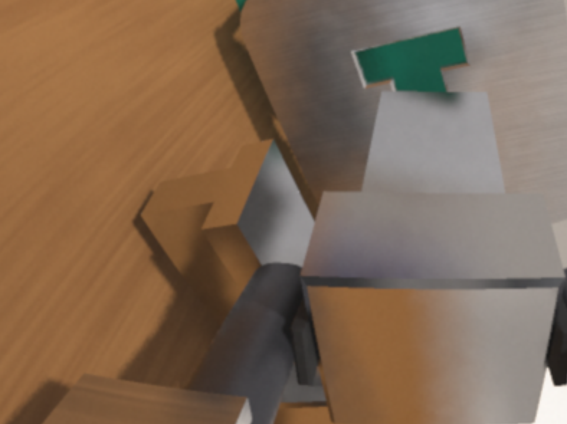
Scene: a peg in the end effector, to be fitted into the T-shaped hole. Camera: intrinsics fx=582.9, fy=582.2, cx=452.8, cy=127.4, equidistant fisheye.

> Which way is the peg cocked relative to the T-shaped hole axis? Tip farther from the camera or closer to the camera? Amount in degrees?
5° farther
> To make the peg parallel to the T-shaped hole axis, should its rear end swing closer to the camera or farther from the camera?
Farther
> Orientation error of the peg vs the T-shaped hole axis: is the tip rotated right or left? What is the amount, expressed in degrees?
1° left
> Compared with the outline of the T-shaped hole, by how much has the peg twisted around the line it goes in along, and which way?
Clockwise, 15°.
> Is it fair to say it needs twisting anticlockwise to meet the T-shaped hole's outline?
Yes
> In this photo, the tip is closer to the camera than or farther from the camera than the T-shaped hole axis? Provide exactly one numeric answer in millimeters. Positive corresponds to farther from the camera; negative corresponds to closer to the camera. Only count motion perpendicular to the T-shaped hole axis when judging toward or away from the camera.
5
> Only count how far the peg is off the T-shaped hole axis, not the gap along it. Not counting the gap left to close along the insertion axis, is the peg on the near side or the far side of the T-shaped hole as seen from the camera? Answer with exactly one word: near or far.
far
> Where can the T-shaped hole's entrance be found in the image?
(419, 87)
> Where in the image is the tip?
(434, 137)
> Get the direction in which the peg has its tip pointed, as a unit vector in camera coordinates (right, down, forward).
[-0.02, -0.47, 0.88]
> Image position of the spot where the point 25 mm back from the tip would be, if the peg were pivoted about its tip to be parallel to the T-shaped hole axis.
(430, 201)
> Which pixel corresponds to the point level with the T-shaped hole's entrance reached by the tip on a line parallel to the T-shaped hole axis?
(435, 104)
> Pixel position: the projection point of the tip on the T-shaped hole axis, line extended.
(415, 120)
